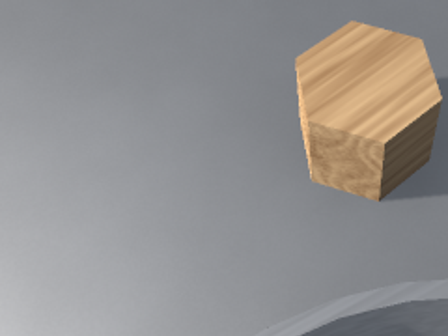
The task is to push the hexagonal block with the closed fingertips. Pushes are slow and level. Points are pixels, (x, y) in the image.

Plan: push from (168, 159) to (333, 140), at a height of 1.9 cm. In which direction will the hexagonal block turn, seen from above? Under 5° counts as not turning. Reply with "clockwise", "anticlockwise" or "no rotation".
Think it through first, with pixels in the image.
In the image, it goes mostly right.
The center of mass is at (365, 112). Projected to the push's height, it's at (366, 101).
The push's line passes below the center of mass.
Pushing right, below the center of mass, turns it counterclockwise.
Answer: anticlockwise
